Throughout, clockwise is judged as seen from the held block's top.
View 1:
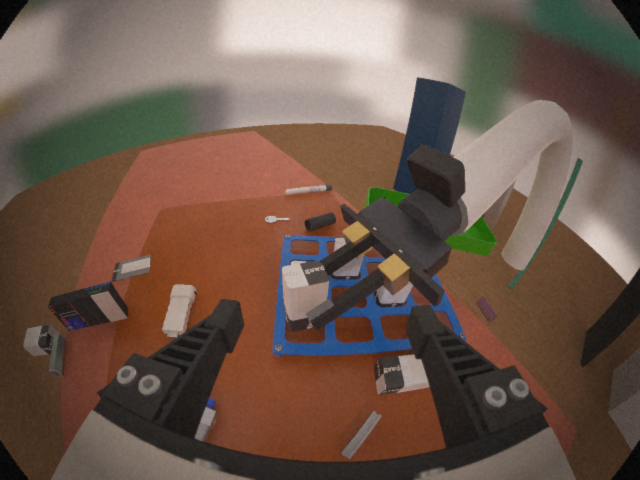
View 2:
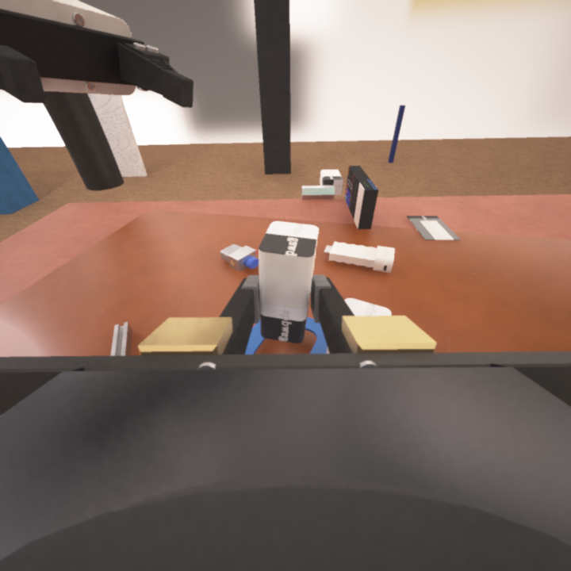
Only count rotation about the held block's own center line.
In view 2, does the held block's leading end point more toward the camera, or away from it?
away
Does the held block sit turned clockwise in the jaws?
yes
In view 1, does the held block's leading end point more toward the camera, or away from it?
away
